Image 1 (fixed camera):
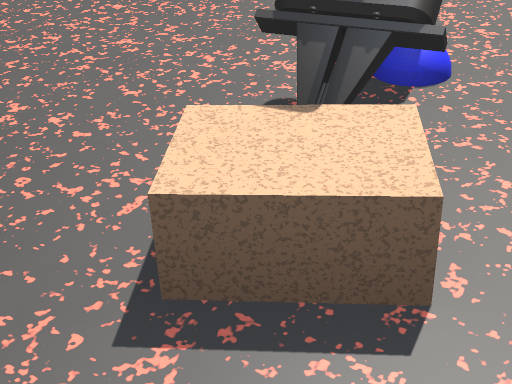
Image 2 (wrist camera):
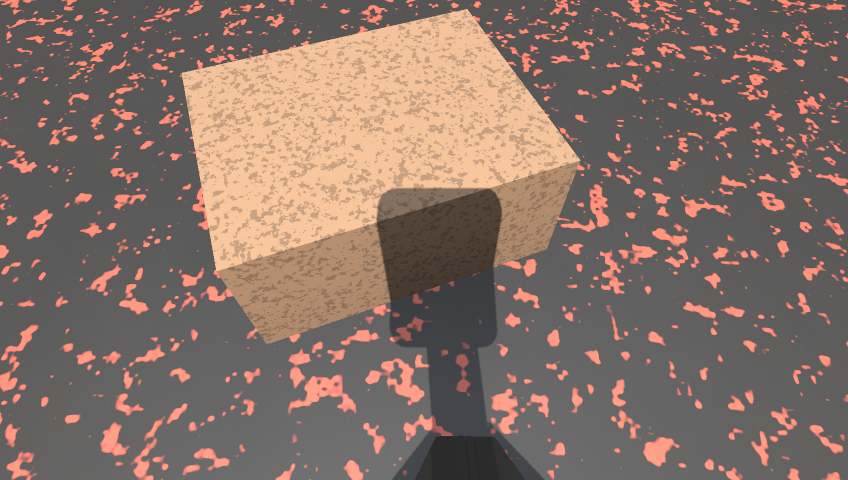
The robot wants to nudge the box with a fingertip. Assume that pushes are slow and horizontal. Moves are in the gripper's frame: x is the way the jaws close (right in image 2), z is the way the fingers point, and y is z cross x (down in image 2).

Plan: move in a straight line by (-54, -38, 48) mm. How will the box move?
It slides, and turns clockwise by about 30° (seen from above).

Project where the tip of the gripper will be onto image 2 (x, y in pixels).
(286, 236)
